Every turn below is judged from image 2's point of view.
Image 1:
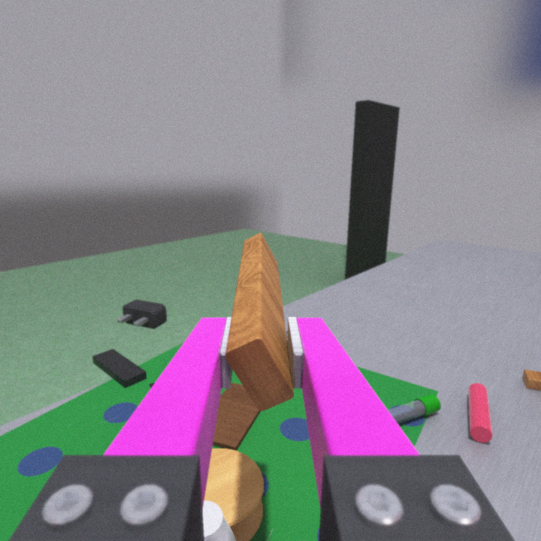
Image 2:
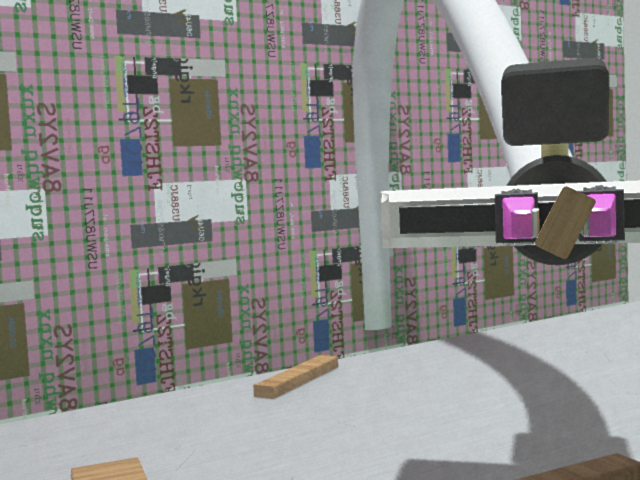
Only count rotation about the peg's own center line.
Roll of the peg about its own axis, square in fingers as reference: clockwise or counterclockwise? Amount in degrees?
28° clockwise

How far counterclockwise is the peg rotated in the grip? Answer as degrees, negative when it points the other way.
-28
